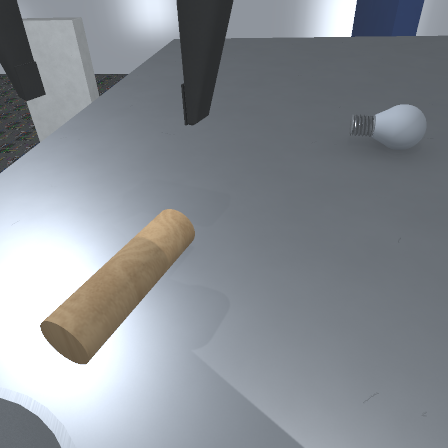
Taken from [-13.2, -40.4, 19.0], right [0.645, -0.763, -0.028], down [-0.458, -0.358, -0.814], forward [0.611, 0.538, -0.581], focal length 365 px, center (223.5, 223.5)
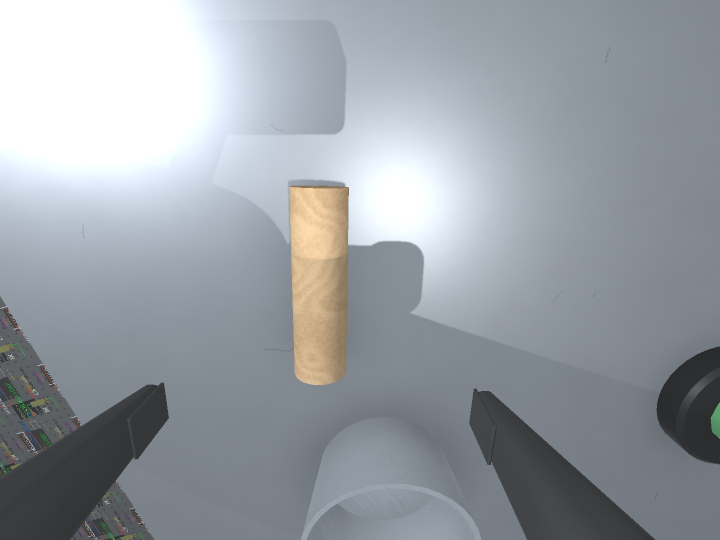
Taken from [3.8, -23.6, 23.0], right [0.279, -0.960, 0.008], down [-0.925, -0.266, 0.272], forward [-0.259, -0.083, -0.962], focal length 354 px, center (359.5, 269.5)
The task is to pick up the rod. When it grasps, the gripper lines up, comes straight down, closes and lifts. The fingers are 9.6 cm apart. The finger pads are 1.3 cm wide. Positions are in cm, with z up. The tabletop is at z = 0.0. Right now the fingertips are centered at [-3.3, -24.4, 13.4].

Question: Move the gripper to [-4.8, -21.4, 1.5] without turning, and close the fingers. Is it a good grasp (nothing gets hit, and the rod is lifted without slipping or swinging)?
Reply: Yes

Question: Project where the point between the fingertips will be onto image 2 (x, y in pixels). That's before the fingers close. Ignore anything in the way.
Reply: [287, 293]
